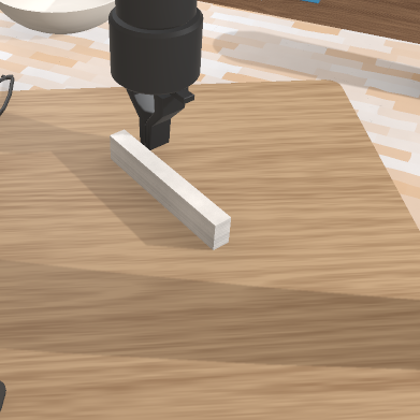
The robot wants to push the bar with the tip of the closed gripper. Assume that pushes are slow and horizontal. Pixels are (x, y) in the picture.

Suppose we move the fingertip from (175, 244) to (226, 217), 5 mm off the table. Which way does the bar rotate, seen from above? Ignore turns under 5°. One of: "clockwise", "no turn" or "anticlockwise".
anticlockwise
